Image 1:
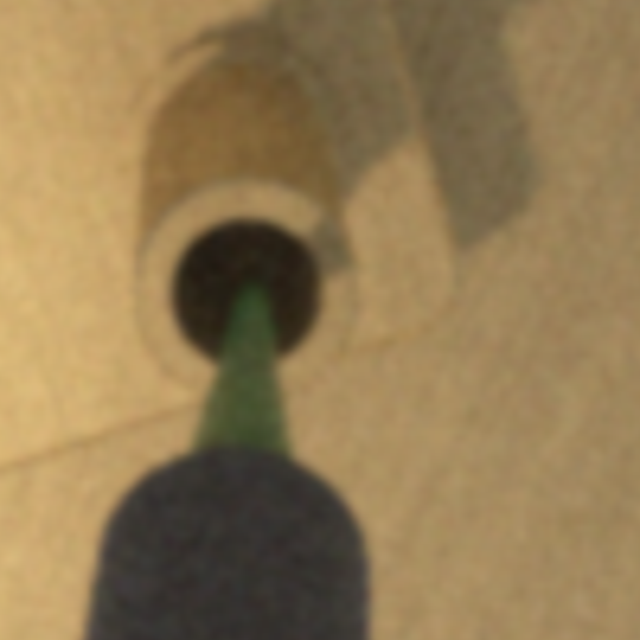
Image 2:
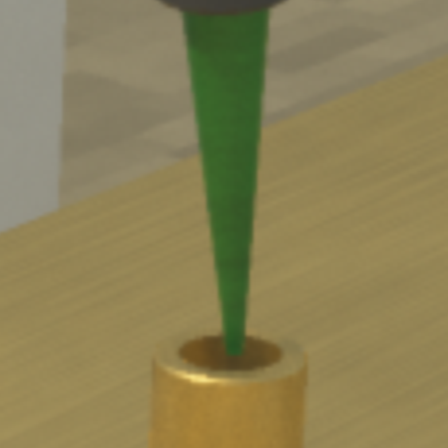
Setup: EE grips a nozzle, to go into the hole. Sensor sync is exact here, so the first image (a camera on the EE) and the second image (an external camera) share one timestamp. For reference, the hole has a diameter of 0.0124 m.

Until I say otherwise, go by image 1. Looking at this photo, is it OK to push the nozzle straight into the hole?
No. Swing the nozzle's tail end 3 degrees to the right and 6 degrees nearer to the camera, pivoting on its leading end. Then guide it straight in.
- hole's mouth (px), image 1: (246, 294)
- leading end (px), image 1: (253, 298)
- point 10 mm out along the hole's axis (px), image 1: (248, 329)
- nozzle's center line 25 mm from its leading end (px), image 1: (243, 430)
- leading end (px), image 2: (234, 351)
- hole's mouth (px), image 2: (230, 352)
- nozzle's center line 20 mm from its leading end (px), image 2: (230, 197)
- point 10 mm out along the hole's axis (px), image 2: (234, 272)
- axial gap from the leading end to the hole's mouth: 0.3 mm
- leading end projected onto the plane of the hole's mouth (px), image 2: (234, 354)
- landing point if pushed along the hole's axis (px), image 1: (253, 298)
